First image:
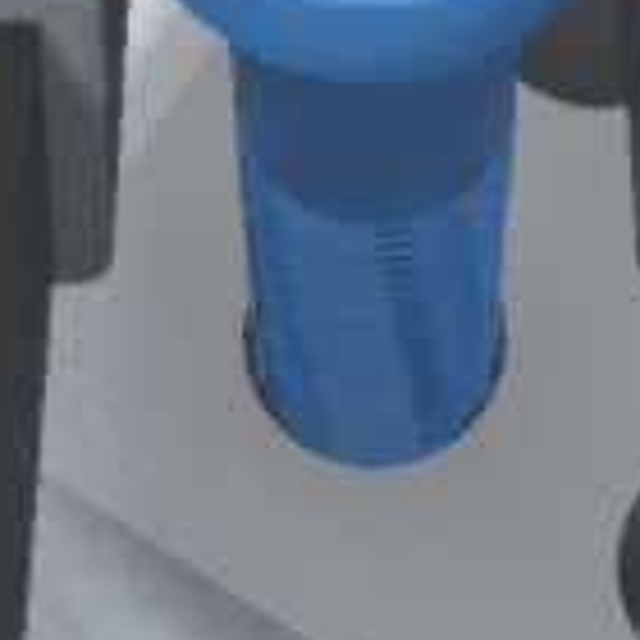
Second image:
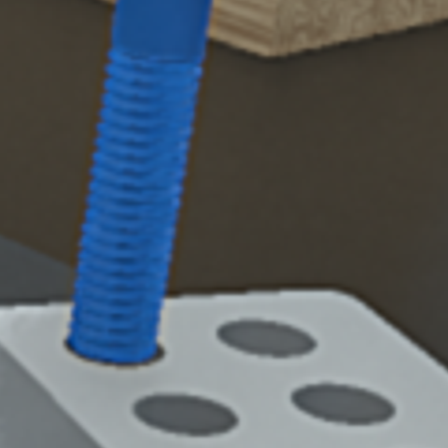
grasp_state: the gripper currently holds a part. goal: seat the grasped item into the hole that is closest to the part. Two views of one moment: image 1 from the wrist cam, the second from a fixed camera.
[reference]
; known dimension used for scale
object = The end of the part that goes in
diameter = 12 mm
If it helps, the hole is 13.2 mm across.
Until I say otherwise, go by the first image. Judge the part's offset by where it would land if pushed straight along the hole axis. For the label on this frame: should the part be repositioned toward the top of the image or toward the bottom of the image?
Top
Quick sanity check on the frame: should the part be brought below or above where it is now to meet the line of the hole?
Above
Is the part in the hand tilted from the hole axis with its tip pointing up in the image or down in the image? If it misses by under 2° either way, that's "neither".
neither
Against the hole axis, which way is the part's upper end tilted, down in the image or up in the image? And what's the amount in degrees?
Up, 1°
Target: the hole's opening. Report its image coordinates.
(374, 337)
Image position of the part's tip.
(374, 354)
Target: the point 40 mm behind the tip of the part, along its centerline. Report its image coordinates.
(374, 93)
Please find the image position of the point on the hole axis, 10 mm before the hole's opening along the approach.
(372, 284)
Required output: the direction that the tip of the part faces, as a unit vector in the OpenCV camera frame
[0.00, 0.40, 0.91]
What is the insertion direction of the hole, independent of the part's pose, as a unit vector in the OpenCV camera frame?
[0.01, 0.38, 0.92]
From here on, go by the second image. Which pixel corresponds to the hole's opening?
(114, 347)
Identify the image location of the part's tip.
(110, 347)
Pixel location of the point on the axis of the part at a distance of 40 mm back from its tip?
(156, 50)
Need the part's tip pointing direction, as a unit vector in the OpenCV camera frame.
[-0.07, 0.90, 0.42]
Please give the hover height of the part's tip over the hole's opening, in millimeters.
0 mm
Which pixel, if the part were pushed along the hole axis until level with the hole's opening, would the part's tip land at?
(110, 349)
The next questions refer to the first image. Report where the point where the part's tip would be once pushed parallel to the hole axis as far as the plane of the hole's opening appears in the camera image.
(374, 356)
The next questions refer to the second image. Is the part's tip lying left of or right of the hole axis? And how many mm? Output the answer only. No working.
Left, 1 mm
